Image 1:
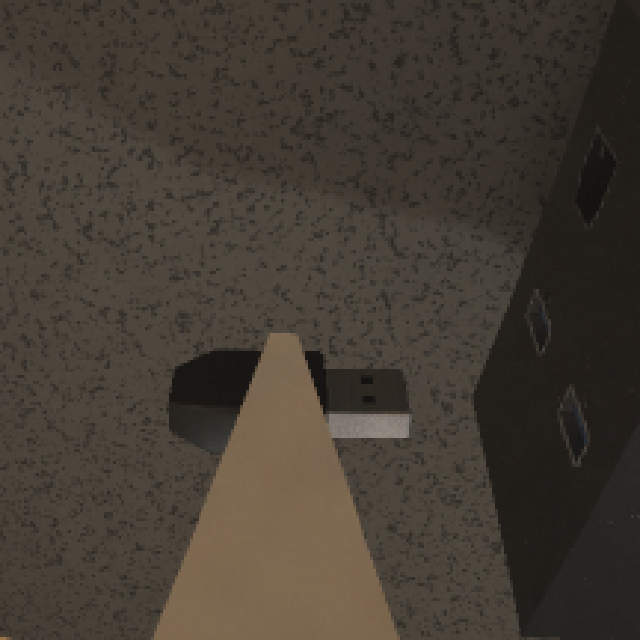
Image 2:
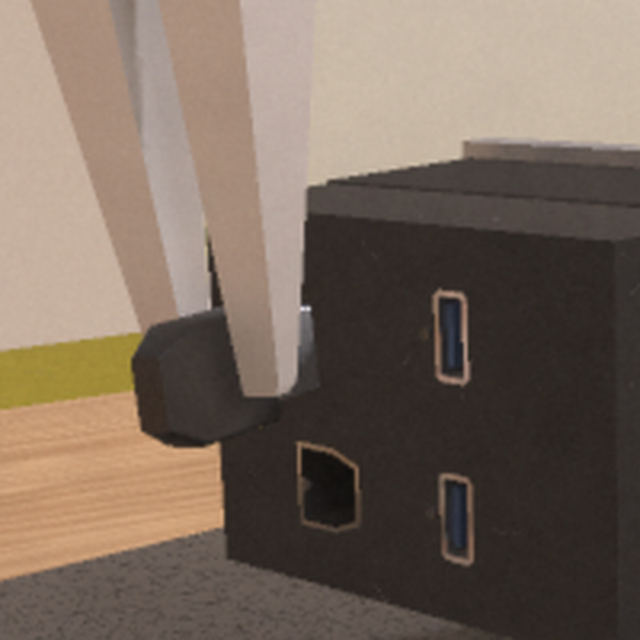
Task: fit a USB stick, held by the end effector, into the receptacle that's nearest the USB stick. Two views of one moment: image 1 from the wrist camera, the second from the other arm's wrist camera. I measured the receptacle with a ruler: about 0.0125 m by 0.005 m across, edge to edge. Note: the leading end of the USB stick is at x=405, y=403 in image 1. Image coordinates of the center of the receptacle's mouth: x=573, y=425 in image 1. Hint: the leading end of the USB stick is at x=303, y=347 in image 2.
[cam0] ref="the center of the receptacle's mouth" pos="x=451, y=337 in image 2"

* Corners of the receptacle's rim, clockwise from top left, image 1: x=570, y=389, x=587, y=439, x=576, y=464, x=559, y=412
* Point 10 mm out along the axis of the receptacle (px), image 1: x=515, y=417
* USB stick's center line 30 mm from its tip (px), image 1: x=201, y=399
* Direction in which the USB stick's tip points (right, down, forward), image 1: [1.00, 0.02, 0.00]
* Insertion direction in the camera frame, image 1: [0.98, 0.20, 0.08]
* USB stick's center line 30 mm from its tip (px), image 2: x=170, y=388
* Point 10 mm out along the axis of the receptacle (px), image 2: x=405, y=348
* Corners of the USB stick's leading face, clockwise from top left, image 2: x=285, y=306, x=310, y=305, x=321, y=387, x=296, y=388
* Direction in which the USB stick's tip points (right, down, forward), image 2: [0.59, -0.24, 0.77]
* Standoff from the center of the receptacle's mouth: 28.7 mm
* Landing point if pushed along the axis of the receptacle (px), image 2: x=440, y=316
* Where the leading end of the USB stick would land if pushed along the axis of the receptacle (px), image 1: x=582, y=428
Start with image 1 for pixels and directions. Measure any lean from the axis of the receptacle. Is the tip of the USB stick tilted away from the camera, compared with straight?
No
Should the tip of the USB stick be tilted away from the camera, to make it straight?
Yes
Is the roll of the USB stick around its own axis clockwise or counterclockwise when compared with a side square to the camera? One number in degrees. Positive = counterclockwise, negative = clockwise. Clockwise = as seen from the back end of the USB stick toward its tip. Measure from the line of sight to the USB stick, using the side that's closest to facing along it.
-33.8
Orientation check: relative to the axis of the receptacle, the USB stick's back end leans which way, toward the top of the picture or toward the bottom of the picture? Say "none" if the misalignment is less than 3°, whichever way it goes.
Down
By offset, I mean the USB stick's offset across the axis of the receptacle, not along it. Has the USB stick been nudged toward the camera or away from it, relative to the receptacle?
Toward it
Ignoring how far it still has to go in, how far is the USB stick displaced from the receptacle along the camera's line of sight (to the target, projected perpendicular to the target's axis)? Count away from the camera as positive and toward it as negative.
-3.8 mm
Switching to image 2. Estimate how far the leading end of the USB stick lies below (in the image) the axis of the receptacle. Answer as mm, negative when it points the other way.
-3.6
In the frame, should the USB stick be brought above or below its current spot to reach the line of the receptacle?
Below
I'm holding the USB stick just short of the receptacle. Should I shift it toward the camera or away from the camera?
I should shift it toward the camera.
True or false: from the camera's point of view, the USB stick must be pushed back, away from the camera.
False
